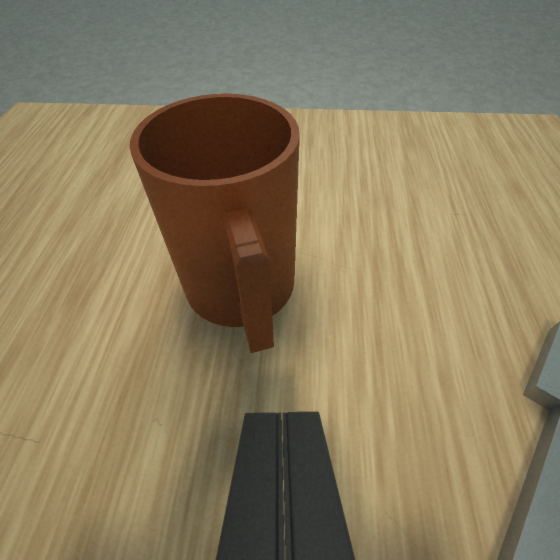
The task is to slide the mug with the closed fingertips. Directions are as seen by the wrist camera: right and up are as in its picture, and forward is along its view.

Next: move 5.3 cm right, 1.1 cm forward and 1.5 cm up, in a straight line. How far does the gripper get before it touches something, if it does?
All the way

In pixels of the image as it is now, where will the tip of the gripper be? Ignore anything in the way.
(441, 372)

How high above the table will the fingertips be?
6.9 cm

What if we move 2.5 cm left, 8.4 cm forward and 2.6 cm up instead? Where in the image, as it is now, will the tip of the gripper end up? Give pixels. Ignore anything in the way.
(235, 315)

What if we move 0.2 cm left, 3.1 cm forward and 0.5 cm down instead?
(277, 410)
